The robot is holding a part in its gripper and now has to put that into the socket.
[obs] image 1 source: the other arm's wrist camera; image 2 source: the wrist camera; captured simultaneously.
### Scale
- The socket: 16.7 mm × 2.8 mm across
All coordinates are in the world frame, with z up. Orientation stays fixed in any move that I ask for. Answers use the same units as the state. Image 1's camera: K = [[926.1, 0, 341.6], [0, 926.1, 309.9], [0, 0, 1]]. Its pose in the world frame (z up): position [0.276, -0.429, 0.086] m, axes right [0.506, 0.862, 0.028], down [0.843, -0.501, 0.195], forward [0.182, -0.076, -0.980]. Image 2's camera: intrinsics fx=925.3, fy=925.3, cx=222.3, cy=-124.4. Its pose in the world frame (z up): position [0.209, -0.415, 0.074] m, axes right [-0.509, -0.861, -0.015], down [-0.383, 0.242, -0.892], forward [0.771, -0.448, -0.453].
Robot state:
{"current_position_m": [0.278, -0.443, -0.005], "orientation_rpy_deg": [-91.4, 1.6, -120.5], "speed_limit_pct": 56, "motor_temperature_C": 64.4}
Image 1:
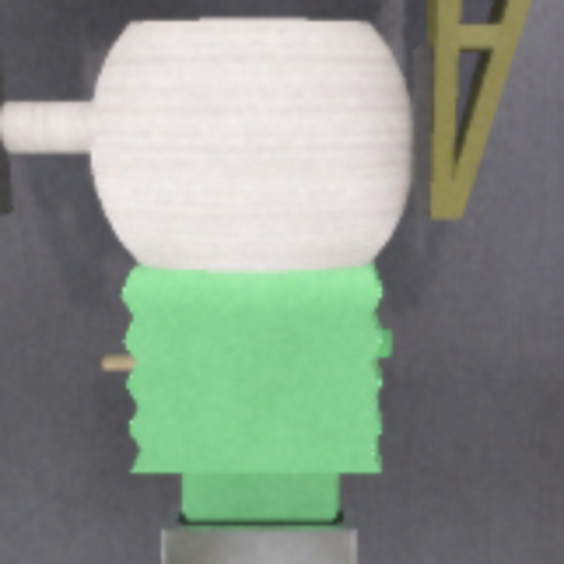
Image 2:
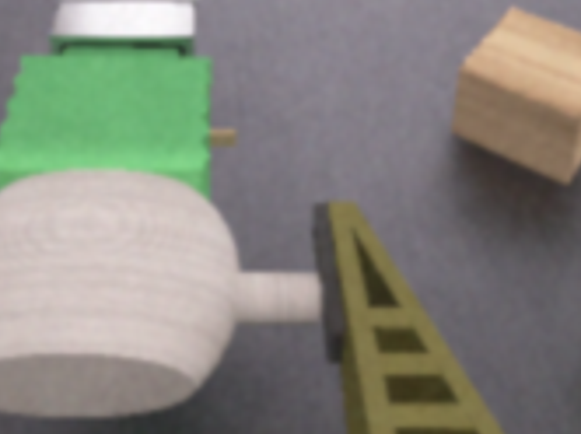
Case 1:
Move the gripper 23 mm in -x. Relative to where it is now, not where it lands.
[-0.023, 0.000, 0.000]
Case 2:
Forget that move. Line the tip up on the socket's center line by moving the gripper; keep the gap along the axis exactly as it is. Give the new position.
[0.278, -0.443, -0.005]
